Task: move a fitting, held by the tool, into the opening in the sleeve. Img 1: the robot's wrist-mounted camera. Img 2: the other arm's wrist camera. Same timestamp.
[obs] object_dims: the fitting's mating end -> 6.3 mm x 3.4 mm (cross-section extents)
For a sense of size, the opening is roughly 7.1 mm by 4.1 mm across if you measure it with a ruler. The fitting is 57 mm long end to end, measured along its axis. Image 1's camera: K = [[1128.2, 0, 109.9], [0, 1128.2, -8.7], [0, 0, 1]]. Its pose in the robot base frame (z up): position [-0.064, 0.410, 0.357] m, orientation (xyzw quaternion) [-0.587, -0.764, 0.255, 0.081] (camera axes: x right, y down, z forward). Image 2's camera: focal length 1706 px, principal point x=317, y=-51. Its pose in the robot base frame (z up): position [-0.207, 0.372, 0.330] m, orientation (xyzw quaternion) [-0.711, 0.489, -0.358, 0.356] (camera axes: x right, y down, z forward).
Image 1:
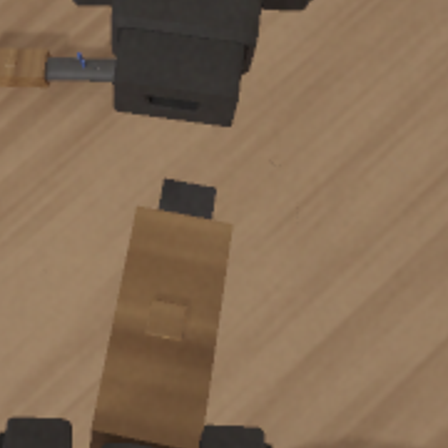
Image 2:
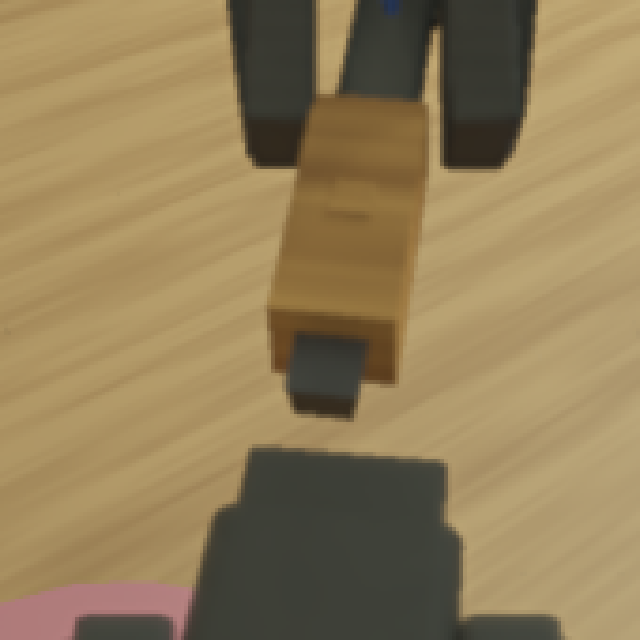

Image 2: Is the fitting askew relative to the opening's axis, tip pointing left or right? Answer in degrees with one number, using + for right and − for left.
-0.5
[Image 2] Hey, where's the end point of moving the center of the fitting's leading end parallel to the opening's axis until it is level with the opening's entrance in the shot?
x=305, y=496
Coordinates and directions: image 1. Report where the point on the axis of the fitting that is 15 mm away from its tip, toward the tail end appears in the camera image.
x=168, y=307
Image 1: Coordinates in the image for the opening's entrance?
x=173, y=105
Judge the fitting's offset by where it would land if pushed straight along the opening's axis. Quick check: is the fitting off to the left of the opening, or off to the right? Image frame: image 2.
It's off to the left.
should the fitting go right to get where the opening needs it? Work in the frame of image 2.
yes
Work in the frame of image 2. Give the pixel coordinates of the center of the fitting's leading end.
x=322, y=406
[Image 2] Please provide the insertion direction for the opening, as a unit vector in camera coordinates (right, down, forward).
[-0.12, 0.41, -0.90]
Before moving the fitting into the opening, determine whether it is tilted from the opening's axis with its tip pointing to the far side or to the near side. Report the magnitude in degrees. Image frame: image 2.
16.2° to the far side
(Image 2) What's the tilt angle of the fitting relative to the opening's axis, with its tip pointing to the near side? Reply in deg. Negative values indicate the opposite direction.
-16.2
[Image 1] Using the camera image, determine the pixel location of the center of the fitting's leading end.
x=189, y=189
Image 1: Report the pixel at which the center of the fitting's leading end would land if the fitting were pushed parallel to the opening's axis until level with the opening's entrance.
x=200, y=105
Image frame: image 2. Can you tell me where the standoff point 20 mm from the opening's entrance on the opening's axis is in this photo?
x=370, y=351
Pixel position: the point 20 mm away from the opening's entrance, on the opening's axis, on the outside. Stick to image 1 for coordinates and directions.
x=151, y=267
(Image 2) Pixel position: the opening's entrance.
x=346, y=514
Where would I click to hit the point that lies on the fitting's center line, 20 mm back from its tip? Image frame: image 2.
x=356, y=220
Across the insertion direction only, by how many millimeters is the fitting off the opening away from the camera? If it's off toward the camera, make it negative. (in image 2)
-1.0 mm
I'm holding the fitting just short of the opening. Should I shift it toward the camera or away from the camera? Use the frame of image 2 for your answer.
I should shift it away from the camera.
